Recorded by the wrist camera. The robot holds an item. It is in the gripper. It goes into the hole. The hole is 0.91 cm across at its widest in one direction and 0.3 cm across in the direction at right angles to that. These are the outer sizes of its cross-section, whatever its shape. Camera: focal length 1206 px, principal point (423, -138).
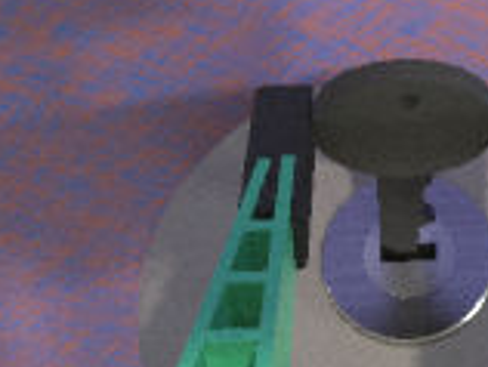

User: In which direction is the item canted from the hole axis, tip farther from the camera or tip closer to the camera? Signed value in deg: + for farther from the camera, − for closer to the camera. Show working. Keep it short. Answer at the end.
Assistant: Tip at (408, 244)
50 mm back along its center line: (403, 70)
If it were straight, that would be at (389, 74)
The difference has a component of 2.9 px farther from the camera
At about 6.67 px/mm, that's 2.9 / 6.67 = 0.4 mm
Its tail end leans asin(0.4 / 50) = 0° that way
Answer: 0
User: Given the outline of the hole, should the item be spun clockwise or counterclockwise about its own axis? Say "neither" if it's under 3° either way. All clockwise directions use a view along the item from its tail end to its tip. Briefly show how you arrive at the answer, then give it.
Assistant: Across its tip, its midline runs from (399, 245) to (416, 244)
Matched to the hole, that would run from (399, 245) to (416, 244)
So it's rolled about 0°
Answer: neither
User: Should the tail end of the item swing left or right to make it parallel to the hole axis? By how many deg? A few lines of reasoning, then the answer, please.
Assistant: Tip at (408, 244)
50 mm back along its center line: (403, 70)
If it were straight, that would be at (389, 74)
The difference has a component of 14.5 px right
At about 7.81 px/mm, that's 14.5 / 7.81 = 1.9 mm
Its tail end leans asin(1.9 / 50) = 2° that way, so its tip points left
Answer: 2° left
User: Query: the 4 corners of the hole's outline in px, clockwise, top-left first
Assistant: (380, 245), (436, 242), (437, 260), (380, 262)
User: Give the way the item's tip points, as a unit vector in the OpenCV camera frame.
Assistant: [0.00, 0.68, 0.73]
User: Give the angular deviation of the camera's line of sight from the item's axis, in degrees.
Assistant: 25
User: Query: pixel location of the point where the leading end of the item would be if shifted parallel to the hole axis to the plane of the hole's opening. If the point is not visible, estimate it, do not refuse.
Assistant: (408, 252)
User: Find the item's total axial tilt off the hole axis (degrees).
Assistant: 2
